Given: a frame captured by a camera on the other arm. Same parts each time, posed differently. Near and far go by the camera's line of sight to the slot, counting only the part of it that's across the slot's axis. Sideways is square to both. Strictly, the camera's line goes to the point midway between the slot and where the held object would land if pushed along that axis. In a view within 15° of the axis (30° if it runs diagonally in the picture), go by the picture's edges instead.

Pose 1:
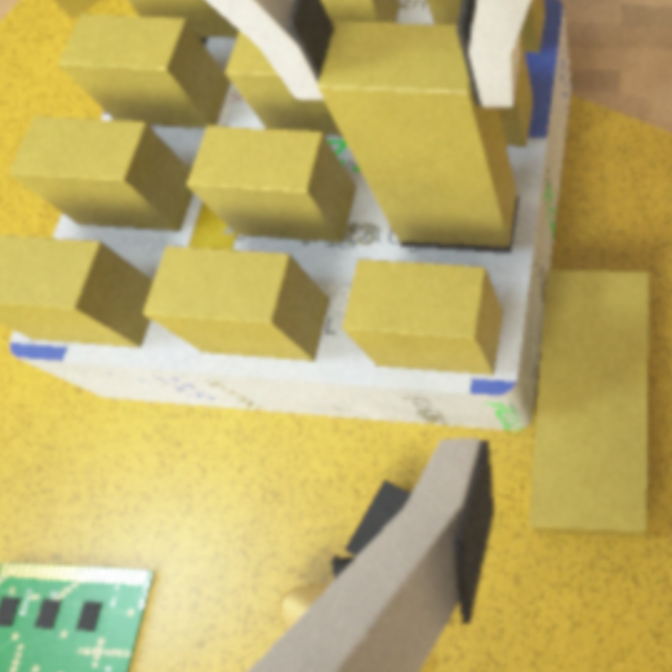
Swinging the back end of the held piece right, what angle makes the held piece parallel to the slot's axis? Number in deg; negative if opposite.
-1.0
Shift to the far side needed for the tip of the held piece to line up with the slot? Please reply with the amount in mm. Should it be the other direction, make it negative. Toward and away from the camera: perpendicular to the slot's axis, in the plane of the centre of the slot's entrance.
0.1
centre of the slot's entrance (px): [460, 221]
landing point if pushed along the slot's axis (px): [460, 221]

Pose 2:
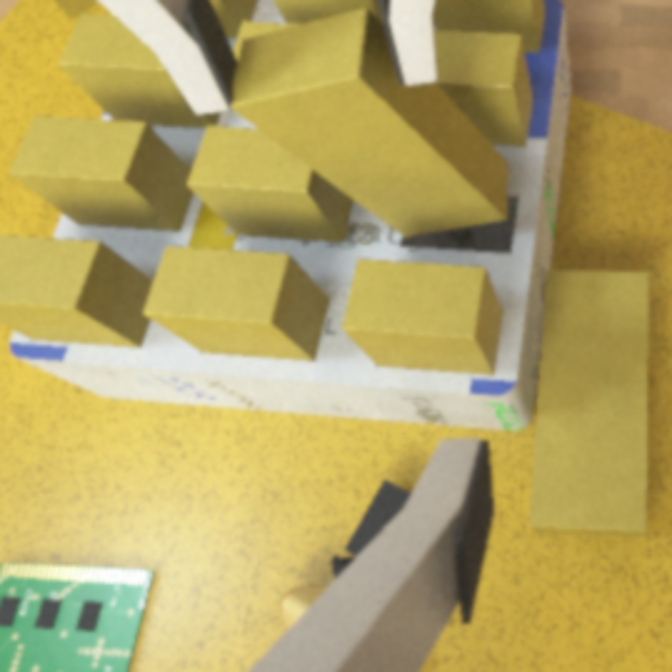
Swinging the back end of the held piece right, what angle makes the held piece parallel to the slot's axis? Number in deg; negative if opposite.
15.6
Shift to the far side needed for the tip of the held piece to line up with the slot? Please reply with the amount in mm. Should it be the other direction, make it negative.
-3.5
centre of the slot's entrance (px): [460, 221]
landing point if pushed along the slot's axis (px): [460, 211]

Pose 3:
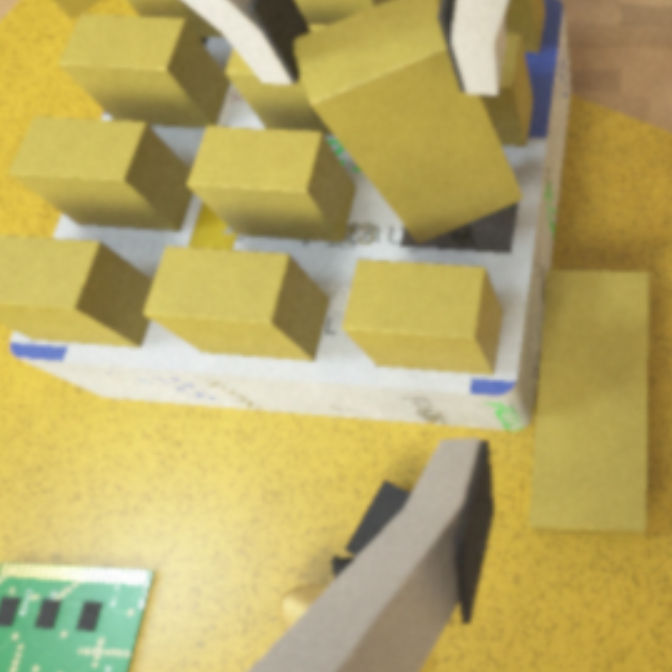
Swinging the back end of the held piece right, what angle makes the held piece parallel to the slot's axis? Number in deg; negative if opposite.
4.6
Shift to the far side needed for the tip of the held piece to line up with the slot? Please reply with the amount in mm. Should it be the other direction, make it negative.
-3.7
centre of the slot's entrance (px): [460, 221]
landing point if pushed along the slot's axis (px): [466, 208]

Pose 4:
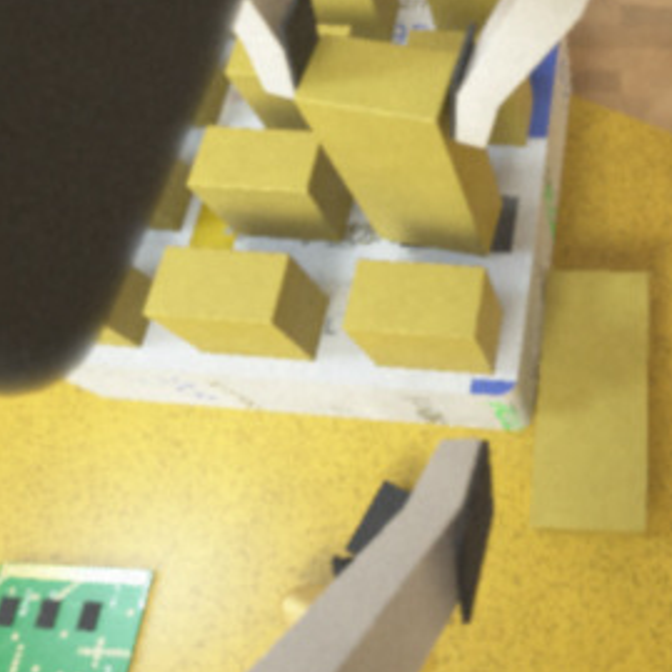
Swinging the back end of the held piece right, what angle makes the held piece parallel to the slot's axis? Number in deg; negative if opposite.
0.0
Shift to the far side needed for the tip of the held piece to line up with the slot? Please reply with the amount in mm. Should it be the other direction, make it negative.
-2.6
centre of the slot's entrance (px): [460, 221]
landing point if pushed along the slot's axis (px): [442, 221]

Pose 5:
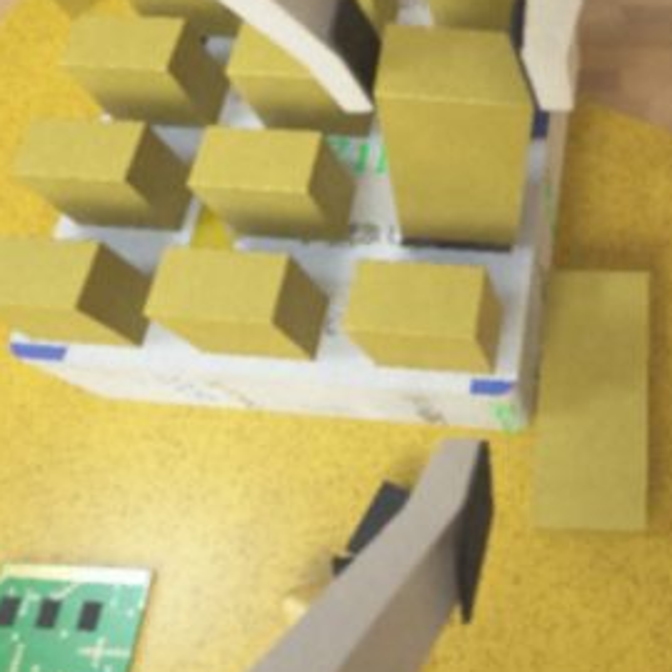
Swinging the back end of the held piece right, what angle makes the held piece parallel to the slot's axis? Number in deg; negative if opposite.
-8.0
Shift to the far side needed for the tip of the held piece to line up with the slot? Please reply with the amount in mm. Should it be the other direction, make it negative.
1.5
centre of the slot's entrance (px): [460, 221]
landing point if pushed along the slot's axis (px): [466, 223]

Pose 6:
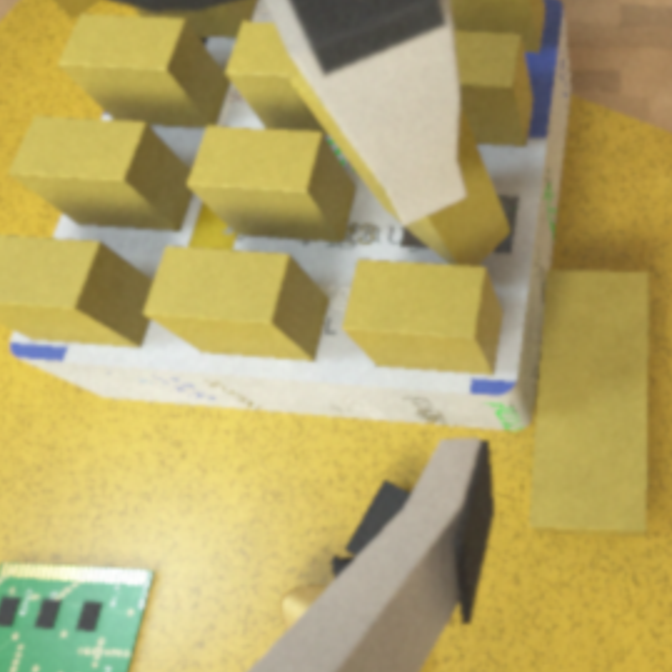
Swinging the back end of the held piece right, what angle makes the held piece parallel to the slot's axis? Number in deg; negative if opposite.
2.3
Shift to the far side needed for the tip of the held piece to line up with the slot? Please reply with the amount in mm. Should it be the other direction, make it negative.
3.4
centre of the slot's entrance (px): [460, 221]
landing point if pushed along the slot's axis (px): [453, 234]
